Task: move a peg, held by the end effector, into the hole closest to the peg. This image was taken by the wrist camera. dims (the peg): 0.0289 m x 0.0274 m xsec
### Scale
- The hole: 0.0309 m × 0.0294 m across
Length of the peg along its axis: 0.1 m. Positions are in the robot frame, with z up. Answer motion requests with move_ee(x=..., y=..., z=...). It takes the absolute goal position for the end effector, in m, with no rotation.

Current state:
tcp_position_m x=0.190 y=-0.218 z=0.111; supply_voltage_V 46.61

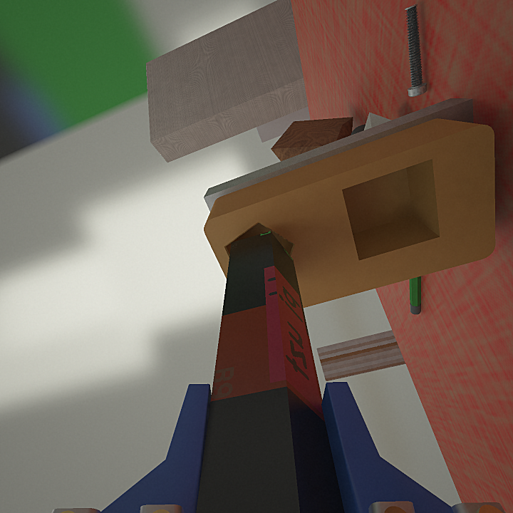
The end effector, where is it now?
x=0.190 y=-0.218 z=0.111
